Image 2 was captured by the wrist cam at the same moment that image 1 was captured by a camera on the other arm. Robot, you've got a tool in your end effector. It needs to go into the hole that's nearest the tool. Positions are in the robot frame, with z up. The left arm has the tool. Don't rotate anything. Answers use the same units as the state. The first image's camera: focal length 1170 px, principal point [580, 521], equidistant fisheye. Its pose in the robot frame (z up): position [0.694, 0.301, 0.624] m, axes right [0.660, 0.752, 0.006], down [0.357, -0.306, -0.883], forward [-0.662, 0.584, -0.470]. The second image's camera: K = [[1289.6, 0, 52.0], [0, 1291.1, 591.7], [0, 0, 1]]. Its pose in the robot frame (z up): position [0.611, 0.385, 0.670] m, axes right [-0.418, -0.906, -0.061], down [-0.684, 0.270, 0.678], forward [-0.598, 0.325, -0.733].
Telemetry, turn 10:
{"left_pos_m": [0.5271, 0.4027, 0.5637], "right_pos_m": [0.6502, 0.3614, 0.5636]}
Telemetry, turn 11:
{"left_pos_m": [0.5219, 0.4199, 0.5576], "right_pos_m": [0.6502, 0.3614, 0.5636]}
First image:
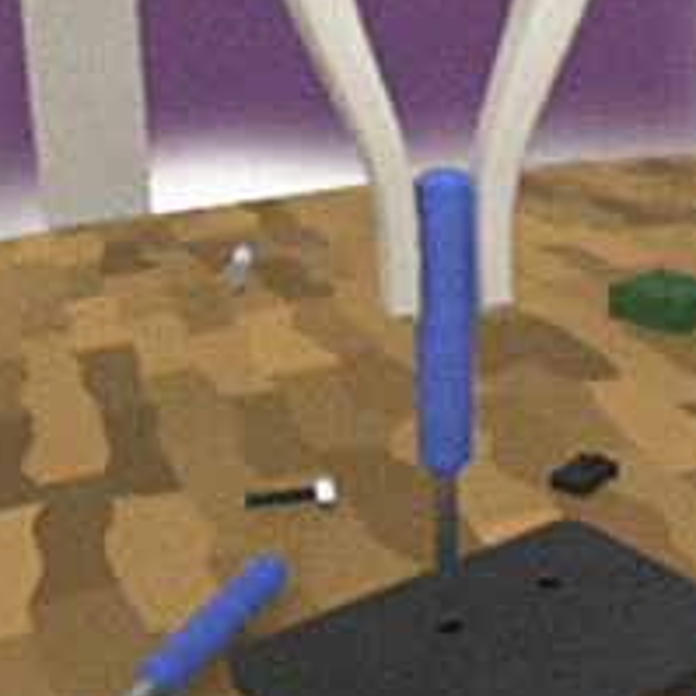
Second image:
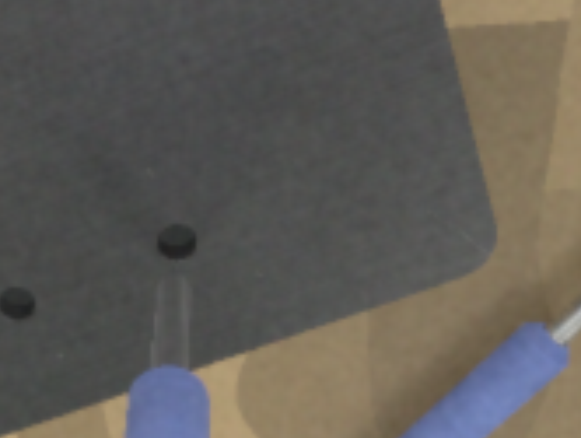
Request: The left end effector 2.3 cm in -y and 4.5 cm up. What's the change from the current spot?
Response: [0.0000, -0.0230, 0.0450]
